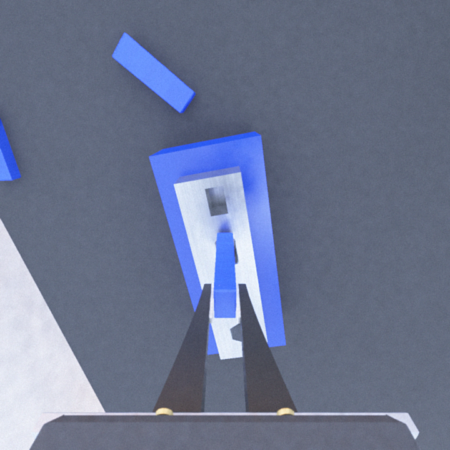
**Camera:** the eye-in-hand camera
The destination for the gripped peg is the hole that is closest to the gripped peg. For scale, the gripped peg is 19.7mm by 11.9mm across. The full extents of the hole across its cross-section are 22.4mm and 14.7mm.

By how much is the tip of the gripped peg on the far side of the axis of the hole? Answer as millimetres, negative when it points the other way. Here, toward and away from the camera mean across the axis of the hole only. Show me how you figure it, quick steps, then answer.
Tip at (225, 243), hole at (227, 252)
Gap along the axis ≈ 2.4 mm
Pushed straight in, it lands at (225, 242)
Its miss has a component of 10.1 px to the near side
Scale that way ≈ 1.14 px/mm
Offset = 10.1 / 1.14 = 8.9 mm
Answer: -8.9
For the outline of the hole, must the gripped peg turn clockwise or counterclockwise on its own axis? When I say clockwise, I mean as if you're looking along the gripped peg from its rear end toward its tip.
counterclockwise
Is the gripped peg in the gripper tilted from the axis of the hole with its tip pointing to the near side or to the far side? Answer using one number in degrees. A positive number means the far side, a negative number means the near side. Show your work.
If it were straight, the gripped peg would be seen about 28° from end-on
It's seen about 30° from end-on
Its rear end leans 30 - 28 = 2° to the far side, so its tip points to the near side
Answer: -2
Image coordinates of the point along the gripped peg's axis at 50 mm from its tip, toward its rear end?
(225, 287)
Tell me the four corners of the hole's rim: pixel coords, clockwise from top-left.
(215, 241), (234, 238), (238, 263), (220, 266)
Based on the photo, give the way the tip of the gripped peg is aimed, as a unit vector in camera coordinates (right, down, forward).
[0.00, -0.44, 0.90]
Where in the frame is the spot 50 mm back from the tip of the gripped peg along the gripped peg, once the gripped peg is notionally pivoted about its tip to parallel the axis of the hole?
(224, 284)
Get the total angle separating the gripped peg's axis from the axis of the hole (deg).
2°
